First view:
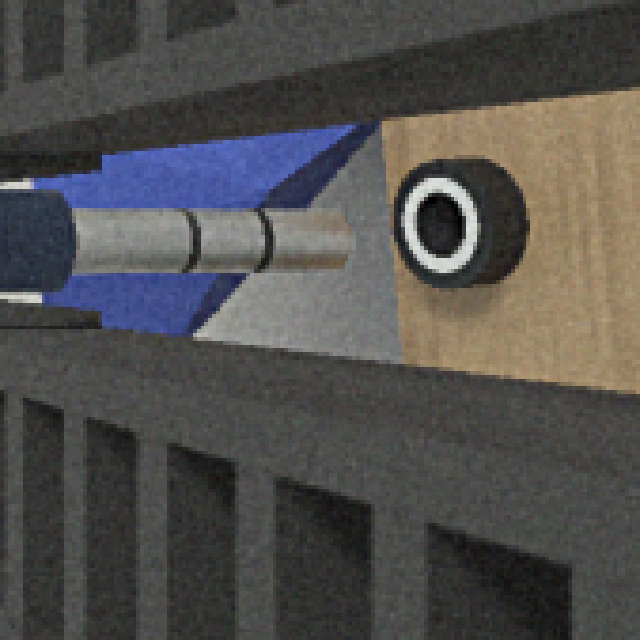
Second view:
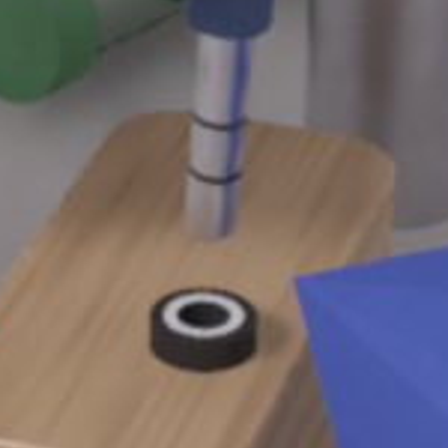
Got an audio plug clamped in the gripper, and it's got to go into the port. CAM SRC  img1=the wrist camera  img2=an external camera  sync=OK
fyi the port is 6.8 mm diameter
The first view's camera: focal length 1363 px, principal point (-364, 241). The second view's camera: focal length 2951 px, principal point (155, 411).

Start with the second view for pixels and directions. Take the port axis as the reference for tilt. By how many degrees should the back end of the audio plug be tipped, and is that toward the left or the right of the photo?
2.9°, toward the left.

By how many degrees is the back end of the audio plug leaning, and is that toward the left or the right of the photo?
2.9°, toward the right.

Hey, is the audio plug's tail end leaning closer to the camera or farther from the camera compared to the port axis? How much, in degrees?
6.1 degrees closer
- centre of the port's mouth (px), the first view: (440, 224)
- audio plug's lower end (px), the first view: (339, 241)
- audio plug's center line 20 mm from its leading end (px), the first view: (150, 241)
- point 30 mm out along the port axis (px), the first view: (174, 251)
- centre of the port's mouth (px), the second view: (203, 315)
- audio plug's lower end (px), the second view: (209, 231)
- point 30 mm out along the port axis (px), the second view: (209, 94)
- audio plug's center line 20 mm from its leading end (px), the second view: (222, 90)
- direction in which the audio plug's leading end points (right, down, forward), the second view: [-0.06, 0.77, 0.63]
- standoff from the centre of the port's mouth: 11.5 mm
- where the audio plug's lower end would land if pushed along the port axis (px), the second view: (207, 312)
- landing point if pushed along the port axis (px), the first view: (438, 231)

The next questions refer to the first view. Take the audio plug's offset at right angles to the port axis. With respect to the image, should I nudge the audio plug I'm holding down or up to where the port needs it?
up

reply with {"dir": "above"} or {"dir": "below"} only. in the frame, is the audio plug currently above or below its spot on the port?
{"dir": "below"}

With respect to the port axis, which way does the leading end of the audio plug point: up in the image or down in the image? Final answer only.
down

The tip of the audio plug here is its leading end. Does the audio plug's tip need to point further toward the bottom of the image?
No
